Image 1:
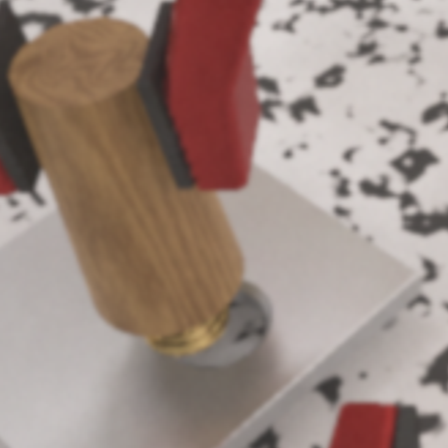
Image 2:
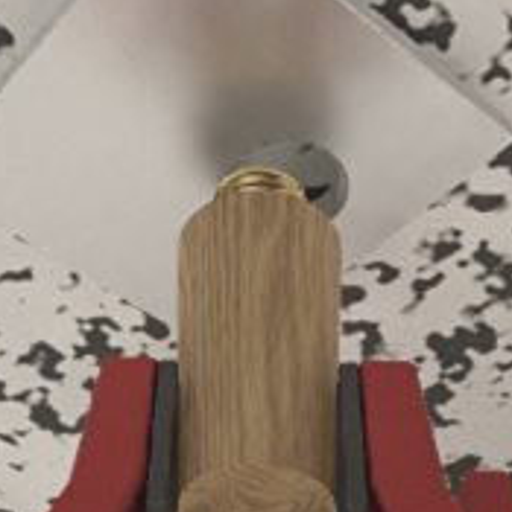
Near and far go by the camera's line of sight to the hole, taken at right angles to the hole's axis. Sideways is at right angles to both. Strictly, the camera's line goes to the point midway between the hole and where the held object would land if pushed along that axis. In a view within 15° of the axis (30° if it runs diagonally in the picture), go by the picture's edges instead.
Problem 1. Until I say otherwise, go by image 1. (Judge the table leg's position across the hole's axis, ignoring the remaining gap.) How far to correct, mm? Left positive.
-4.8 mm
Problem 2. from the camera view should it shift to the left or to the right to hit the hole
to the right
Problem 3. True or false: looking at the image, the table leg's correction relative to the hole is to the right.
True
